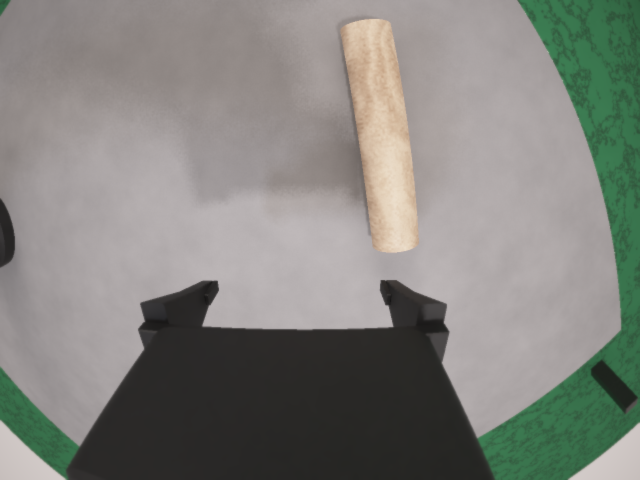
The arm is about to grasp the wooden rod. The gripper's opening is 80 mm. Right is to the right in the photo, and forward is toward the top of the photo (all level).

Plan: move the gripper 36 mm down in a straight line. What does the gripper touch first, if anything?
Nothing
